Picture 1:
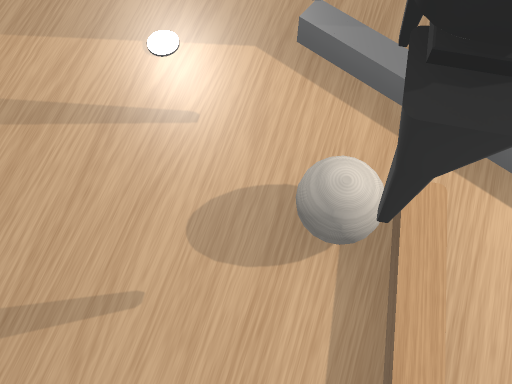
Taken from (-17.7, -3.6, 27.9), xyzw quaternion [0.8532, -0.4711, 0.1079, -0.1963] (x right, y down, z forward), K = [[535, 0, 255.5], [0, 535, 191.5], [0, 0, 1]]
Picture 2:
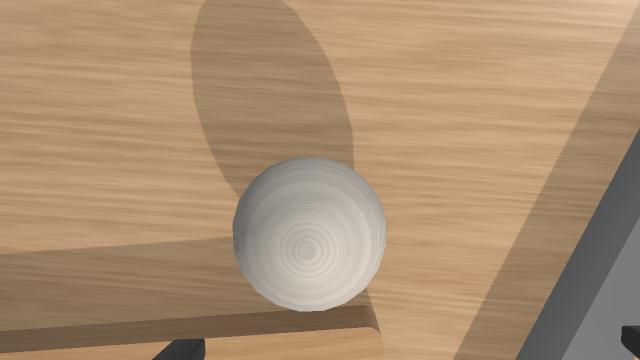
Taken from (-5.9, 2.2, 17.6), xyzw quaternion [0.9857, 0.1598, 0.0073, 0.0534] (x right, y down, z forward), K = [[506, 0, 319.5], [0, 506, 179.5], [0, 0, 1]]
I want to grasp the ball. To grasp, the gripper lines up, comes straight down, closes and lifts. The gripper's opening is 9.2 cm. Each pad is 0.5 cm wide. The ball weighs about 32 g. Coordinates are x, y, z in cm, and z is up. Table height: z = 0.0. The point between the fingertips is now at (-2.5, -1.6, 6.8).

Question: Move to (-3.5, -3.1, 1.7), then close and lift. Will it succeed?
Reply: No

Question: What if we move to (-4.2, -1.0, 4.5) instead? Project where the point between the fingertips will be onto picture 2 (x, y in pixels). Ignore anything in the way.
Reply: (343, 263)

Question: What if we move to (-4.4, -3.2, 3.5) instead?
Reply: (310, 321)

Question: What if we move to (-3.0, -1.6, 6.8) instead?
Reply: (392, 334)

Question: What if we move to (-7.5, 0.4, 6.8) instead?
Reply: (221, 184)

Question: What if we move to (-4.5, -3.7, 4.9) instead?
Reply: (300, 358)

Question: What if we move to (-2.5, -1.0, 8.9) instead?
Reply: (445, 355)
